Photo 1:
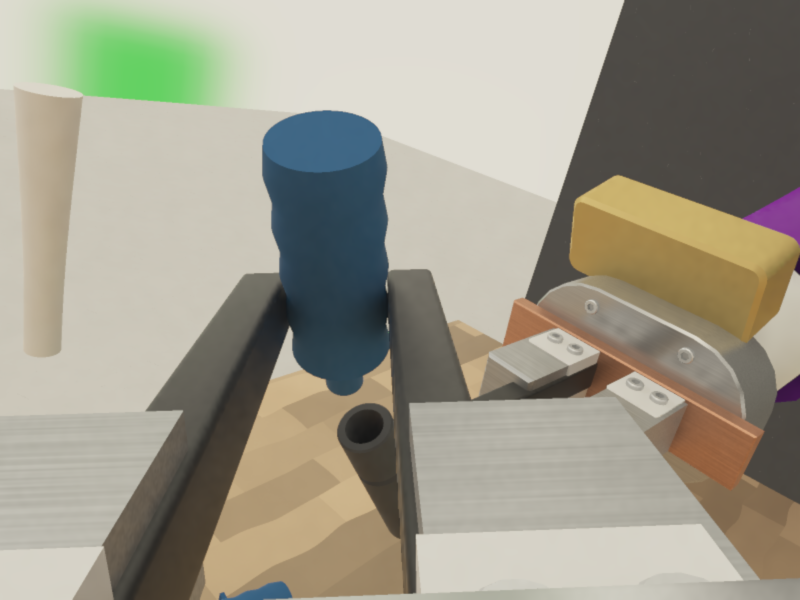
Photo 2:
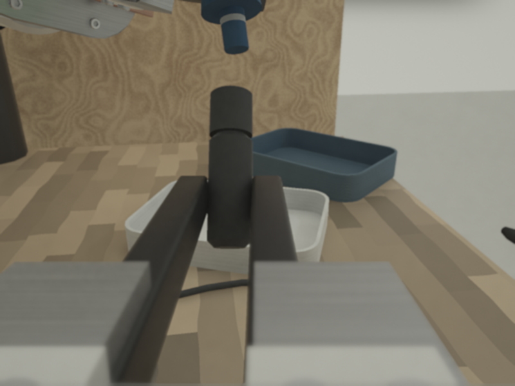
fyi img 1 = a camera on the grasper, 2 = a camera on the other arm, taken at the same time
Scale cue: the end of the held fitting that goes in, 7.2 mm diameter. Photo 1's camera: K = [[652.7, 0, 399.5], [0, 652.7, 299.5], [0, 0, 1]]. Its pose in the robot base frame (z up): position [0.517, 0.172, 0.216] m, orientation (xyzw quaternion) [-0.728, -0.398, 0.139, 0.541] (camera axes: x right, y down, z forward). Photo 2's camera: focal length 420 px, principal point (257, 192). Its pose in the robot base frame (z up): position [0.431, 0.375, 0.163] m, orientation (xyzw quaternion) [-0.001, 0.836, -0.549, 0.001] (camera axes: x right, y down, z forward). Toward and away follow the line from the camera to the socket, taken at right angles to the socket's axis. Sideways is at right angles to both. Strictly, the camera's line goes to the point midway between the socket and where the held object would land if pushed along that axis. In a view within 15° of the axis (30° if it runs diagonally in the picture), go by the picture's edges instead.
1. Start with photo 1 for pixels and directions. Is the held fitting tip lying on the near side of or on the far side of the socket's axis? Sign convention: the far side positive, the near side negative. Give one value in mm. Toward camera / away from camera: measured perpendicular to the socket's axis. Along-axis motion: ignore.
1.6

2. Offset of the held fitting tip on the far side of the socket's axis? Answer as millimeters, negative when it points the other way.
1.6
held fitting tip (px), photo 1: (344, 381)
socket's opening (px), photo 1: (364, 426)
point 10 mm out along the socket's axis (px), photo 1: (350, 398)
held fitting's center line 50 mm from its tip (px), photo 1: (324, 155)
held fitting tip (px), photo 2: (236, 50)
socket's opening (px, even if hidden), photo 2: (231, 94)
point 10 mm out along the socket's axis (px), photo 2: (231, 62)
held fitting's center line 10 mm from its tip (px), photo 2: (232, 15)
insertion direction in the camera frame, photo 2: [0.00, 0.98, -0.20]
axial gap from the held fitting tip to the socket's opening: 13.2 mm
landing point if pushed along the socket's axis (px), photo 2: (236, 92)
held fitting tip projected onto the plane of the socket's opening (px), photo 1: (363, 419)

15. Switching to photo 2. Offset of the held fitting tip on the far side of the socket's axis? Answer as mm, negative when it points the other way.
-1.0
